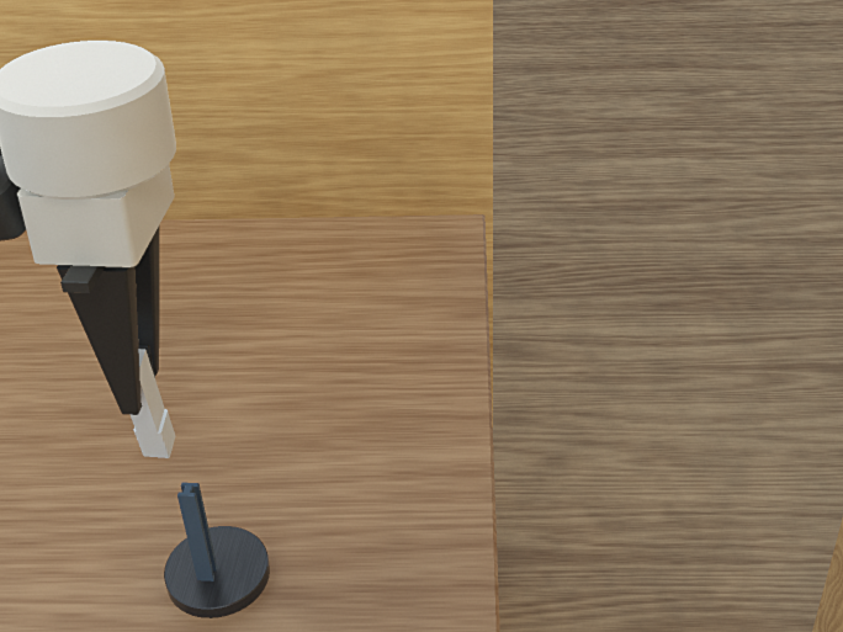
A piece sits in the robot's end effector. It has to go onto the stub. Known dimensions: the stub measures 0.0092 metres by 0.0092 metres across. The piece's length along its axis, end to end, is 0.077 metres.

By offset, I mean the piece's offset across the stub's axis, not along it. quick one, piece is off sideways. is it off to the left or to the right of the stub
to the left
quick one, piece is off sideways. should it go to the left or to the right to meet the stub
to the right
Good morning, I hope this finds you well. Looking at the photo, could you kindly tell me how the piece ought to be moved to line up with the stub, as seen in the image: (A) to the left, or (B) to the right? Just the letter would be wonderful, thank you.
B
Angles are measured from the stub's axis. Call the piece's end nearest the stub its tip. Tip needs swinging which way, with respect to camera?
Toward the camera.
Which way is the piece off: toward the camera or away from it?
Away from the camera, 28.2 mm.
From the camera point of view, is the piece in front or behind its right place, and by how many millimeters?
Behind, 28.2 mm
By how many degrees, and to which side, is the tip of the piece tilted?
3° to the right
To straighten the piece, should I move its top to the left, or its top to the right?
Top to the right
